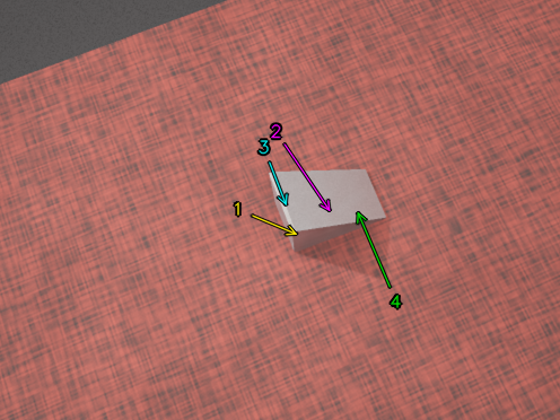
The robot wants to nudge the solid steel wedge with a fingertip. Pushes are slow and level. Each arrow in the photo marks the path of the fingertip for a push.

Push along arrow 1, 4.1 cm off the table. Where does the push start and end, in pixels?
From (252, 215) to (295, 233)

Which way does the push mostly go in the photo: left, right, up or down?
right

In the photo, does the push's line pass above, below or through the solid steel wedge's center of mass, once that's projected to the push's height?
Below it

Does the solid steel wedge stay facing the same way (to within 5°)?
No
